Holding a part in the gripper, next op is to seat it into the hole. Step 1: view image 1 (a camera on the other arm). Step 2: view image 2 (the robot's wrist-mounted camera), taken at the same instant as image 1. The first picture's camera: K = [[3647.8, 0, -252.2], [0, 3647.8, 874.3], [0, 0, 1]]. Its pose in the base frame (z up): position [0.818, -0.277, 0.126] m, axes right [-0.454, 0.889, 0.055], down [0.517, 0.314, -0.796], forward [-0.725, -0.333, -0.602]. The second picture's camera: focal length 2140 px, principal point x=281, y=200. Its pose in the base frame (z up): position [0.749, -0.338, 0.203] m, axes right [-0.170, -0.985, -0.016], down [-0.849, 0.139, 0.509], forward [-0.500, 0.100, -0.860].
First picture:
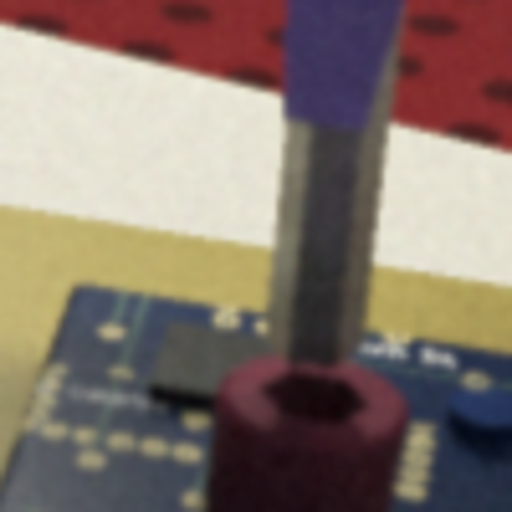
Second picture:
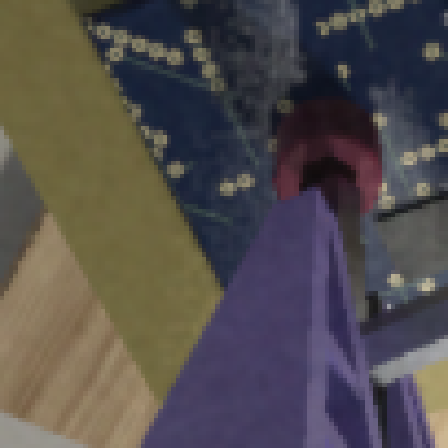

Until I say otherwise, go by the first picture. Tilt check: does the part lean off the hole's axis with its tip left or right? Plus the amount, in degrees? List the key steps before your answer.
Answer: Tip at x=313, y=345
10 mm back along its center line: x=331, y=181
If it were straight, that would be at x=342, y=172
The difference has a component of 9.7 px left
At about 19.84 px/mm, that's 9.7 / 19.84 = 0.5 mm
Its back end leans asin(0.5 / 10) = 3° that way, so its tip points right
=> 3° right

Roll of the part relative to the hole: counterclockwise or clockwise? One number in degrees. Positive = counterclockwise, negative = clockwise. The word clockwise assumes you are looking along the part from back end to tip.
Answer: 4

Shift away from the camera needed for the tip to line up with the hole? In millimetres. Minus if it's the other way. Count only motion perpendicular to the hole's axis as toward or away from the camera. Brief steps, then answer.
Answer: The first picture: tip at x=313, y=345, hole at x=314, y=396
The second picture: tip at x=335, y=198, hole at x=328, y=181
Let g be the gap along the axis, d the offset away from the first picture's camera, and s the offset to the right in the first picture
s ≈ -0.5 mm
In the first picture it looks 2.6 mm out along the axis: 0.88 g + 0.48 d = 2.6
In the second picture it looks 1.6 mm out along the axis: 0.5 g + 0.79 d + 0.35 s = 1.6
Solving: g = 2.6 mm, d = 0.6 mm
=> -0.6

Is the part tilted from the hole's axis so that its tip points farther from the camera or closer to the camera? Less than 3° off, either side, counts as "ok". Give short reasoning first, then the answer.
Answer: Tip at x=313, y=345
10 mm back along its center line: x=331, y=181
If it were straight, that would be at x=342, y=172
The difference has a component of 9.7 px closer to the camera
At about 8.61 px/mm, that's 9.7 / 8.61 = 1.1 mm
Its back end leans asin(1.1 / 10) = 6° that way, so its tip points farther from the camera
=> Farther

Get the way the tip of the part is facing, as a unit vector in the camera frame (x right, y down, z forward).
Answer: [0.02, 0.73, 0.68]

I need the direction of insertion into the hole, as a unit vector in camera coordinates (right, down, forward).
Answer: [-0.06, 0.80, 0.60]

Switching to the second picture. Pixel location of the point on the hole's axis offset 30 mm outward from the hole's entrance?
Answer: x=329, y=366

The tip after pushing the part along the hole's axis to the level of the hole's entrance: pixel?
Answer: x=335, y=184

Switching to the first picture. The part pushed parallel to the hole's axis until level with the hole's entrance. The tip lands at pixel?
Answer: x=305, y=390

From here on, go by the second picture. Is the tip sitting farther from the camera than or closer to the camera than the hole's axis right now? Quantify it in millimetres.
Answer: 0.3 mm farther

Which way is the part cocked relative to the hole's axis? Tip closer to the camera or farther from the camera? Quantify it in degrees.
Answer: 7° farther

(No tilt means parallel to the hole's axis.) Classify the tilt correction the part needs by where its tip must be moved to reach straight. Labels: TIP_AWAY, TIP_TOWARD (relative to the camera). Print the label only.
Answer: TIP_TOWARD
